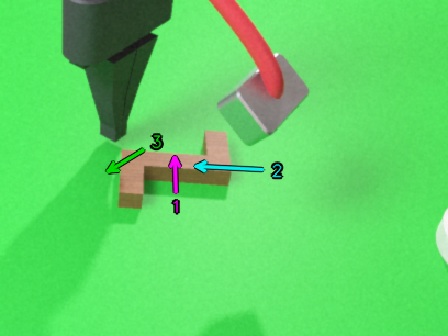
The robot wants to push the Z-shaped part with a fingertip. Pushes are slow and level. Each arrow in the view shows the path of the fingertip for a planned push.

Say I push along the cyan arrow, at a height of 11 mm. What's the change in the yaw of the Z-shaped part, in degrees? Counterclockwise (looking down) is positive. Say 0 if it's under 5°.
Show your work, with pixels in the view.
The push goes from [262, 169] to [196, 166].
In the view, it goes mostly left.
The center of mass is at [174, 167].
The push's line passes through the center of mass.
Pushing left, through the center of mass, slides it with almost no turn.
Answer: 0
